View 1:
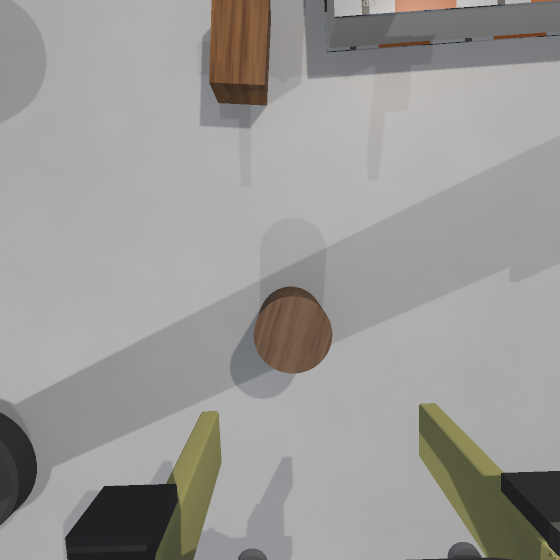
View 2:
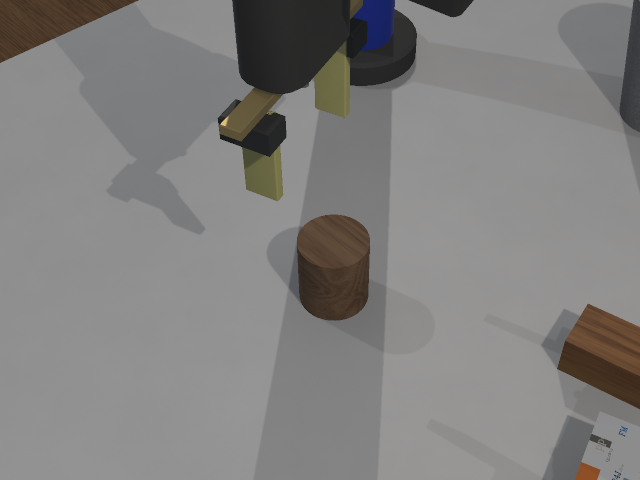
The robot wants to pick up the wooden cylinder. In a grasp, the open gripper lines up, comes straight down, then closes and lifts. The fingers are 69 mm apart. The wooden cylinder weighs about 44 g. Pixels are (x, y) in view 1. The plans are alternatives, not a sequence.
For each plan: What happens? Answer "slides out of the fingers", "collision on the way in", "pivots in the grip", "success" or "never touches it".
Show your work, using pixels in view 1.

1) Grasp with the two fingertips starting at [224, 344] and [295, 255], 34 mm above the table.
Way in: clear.
The fingers overlap it by 15 mm from their tips.
They meet a corner or a slope.
That's too steep for friction to hold.
Answer: slides out of the fingers

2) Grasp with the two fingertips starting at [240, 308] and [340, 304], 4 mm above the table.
Way in: clear.
The fingers overlap it by 45 mm from their tips.
Width at the pads: 43 mm
Once gripped, the pads press on it head-on.
Weight: about 44 g
Center of mass: [291, 325], 9 mm horizontally from the middle of where it's gripped
The pads can hold that.
Answer: success

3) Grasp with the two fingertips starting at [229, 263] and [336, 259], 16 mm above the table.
Way in: clear.
Between the pads: nothing. They close 8 mm to the side of it.
Answer: never touches it

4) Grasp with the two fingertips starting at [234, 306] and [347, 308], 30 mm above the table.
Way in: clear.
The fingers overlap it by 19 mm from their tips.
Width at the pads: 42 mm
Once gripped, the pads press on it about 10° from head-on.
Weight: about 44 g
Center of mass: [291, 325], 13 mm horizontally from the middle of where it's gripped
The pads can hold that.
Answer: success

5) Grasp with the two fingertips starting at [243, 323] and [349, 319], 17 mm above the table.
Way in: clear.
The fingers overlap it by 33 mm from their tips.
Width at the pads: 43 mm
Once gripped, the pads press on it head-on.
Weight: about 44 g
Center of mass: [291, 325], 0 mm horizontally from the middle of where it's gripped
The pads can hold that.
Answer: success
